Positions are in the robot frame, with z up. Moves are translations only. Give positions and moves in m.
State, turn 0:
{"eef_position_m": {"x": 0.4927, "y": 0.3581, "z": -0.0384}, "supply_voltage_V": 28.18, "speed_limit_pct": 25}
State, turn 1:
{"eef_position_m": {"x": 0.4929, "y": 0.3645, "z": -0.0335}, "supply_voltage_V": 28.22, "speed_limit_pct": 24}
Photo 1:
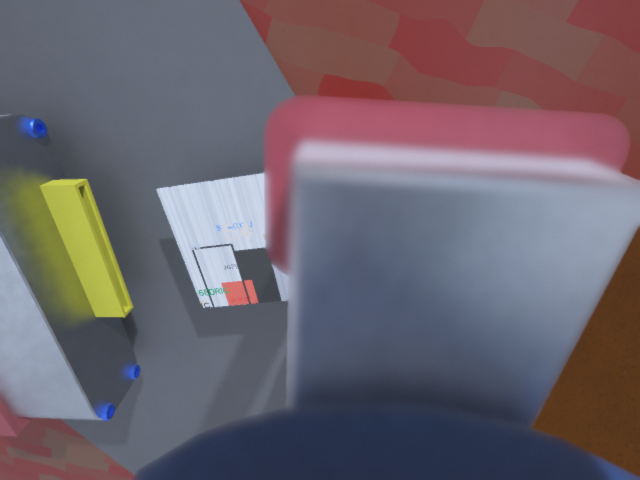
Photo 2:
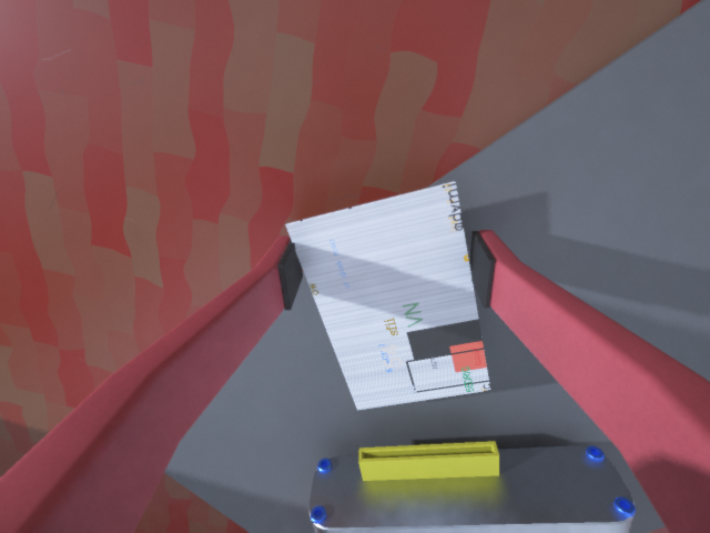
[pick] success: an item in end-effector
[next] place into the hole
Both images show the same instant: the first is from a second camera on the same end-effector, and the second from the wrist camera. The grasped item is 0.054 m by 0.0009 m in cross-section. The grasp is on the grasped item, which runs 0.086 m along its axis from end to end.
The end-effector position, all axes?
{"x": 0.4929, "y": 0.3645, "z": -0.0335}
